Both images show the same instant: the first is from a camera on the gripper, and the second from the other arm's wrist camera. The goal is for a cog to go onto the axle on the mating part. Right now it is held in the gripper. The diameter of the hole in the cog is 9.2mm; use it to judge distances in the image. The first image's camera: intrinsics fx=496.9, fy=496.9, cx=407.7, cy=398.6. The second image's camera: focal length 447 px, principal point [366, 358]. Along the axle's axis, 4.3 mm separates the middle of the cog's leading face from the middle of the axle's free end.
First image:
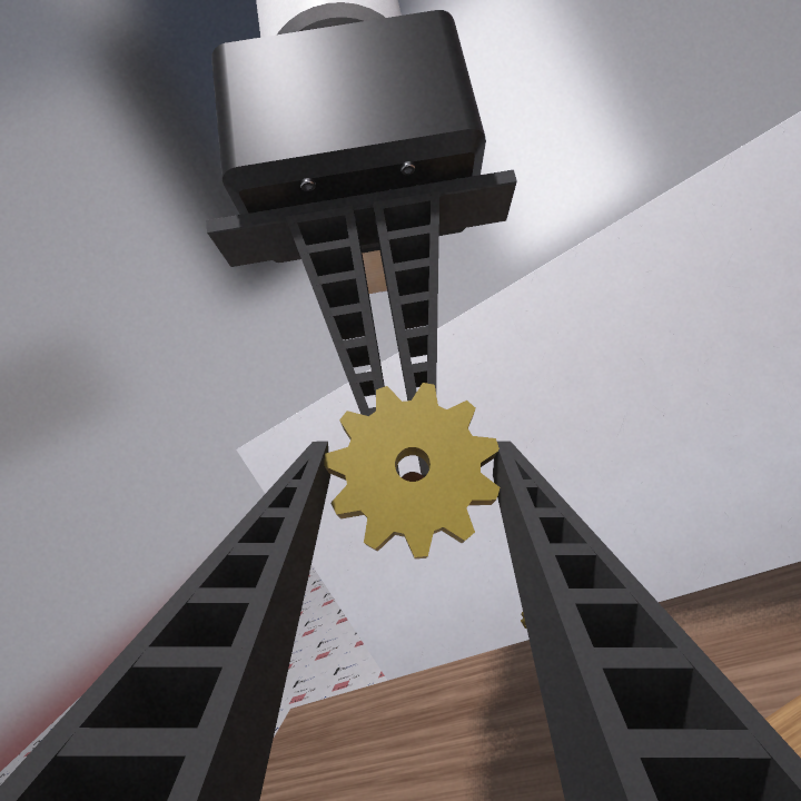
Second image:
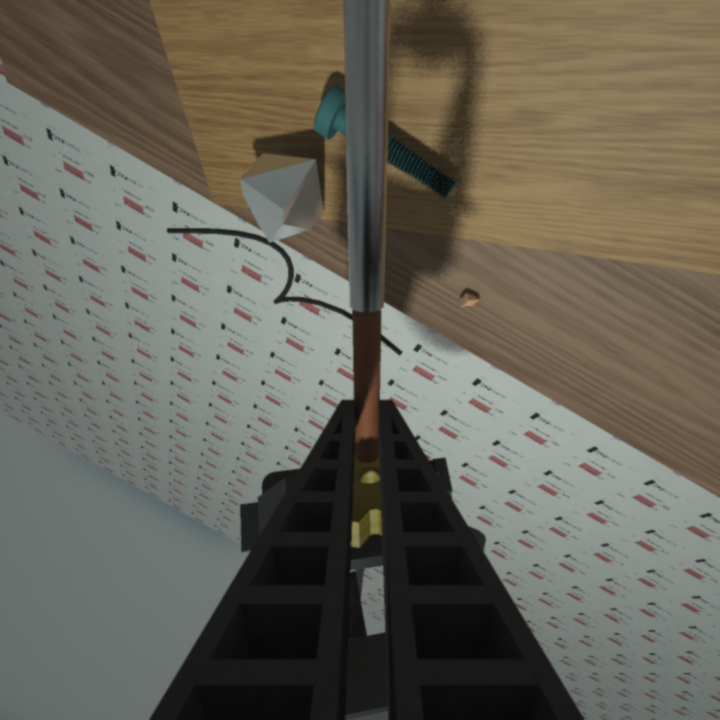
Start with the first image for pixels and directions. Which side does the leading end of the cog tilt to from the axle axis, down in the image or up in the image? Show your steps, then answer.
Leading end at [412, 471]
10 mm back along its center line: [412, 463]
If it were straight, that would be at [412, 470]
The difference has a component of 7.2 px up in the image
At about 3.94 px/mm, that's 7.2 / 3.94 = 1.8 mm
Its rear end leans asin(1.8 / 10) = 10° that way, so its leading end points down in the image
Answer: down
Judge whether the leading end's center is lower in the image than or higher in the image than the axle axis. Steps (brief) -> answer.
Leading end at [412, 471], axle at [412, 485]
Gap along the axis ≈ 4.3 mm
Pushed straight on, it lands at [412, 472]
Its miss has a component of 13.7 px up in the image
Scale that way ≈ 3.58 px/mm
Offset = 13.7 / 3.58 = 3.8 mm
Answer: higher
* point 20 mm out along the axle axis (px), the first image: [412, 485]
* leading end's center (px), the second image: [368, 474]
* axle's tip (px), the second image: [366, 457]
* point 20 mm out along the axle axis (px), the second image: [366, 499]
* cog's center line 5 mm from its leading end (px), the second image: [369, 487]
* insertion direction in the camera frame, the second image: [0.00, -0.86, -0.51]
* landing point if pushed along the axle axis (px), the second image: [369, 465]
